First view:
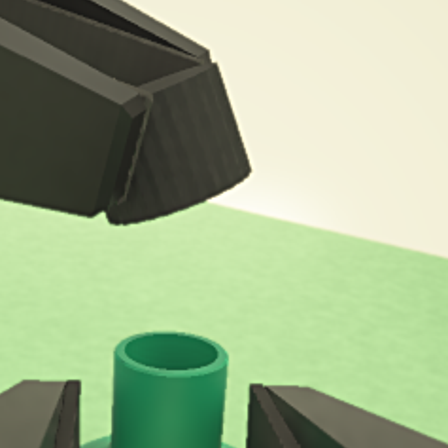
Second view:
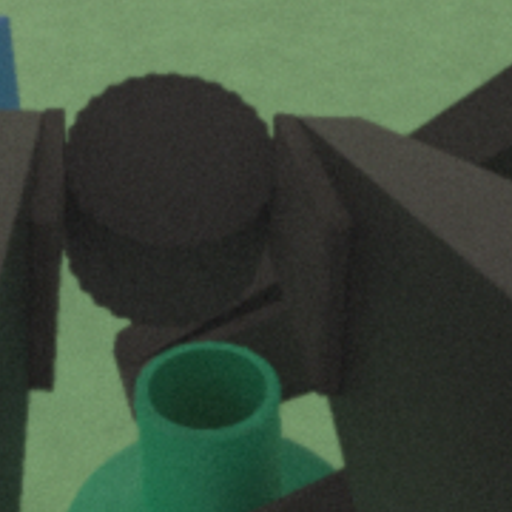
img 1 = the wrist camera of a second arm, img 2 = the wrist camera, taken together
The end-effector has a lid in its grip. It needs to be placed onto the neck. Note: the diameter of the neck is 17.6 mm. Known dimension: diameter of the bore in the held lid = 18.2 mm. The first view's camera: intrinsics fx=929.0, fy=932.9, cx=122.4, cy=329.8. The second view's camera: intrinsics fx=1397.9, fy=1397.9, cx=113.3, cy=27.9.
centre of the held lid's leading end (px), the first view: [179, 195]
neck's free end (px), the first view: [171, 351]
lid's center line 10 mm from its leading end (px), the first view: [156, 131]
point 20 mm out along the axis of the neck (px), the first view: [178, 223]
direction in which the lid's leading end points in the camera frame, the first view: [0.35, 0.89, 0.30]
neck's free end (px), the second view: [206, 387]
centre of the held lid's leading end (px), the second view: [162, 239]
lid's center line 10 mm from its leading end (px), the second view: [167, 188]
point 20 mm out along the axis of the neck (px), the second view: [199, 252]
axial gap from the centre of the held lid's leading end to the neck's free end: 23.0 mm
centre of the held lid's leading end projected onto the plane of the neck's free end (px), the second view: [173, 397]
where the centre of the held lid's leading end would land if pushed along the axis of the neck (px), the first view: [171, 340]
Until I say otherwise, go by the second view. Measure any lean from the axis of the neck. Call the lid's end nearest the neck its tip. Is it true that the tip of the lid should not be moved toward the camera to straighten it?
No
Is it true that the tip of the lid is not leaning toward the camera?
Yes
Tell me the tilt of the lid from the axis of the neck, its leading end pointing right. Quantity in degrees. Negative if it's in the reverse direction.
-5
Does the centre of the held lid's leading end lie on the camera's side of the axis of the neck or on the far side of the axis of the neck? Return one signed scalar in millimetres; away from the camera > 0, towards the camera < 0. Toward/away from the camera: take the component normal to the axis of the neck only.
-1.4
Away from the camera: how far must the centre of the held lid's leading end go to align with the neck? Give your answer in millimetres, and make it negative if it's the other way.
1.4
